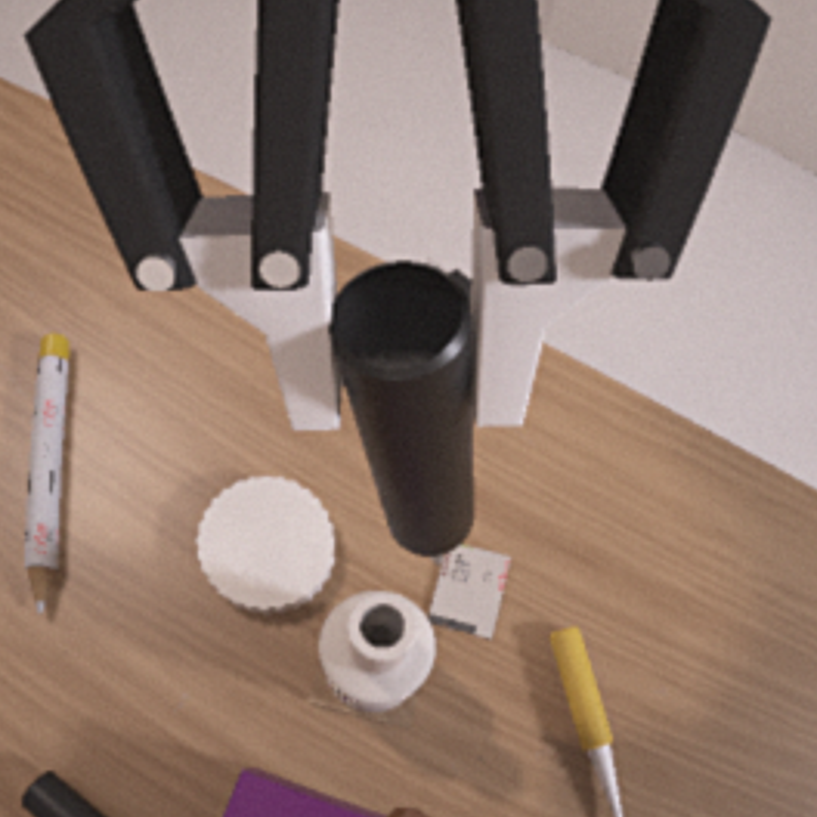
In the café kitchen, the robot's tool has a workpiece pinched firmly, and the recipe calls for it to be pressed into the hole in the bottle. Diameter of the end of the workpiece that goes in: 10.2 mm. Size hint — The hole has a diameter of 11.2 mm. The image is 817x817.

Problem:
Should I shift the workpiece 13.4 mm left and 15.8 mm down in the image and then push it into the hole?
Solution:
Not yet. Tilt the workpiece's upper end 8 deg right and 3 deg down in the image, pivoting on its tip. Then make that move, and push it straight in.

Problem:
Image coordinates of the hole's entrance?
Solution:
(382, 626)

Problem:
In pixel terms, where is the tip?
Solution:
(437, 561)

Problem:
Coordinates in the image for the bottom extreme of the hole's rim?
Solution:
(382, 648)

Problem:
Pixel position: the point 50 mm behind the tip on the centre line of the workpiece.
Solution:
(426, 486)

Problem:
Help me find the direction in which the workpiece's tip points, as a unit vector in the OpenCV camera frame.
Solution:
[0.10, 0.51, 0.85]

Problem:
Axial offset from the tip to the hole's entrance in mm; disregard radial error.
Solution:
Unclear from nearly end-on: roughly 0 to 16 mm. A look from the side would help.

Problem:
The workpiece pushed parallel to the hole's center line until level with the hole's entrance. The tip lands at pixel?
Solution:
(437, 563)

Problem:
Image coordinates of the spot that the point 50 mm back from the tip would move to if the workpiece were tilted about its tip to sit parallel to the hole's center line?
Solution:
(465, 499)

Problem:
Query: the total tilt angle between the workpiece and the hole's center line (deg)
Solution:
9 deg
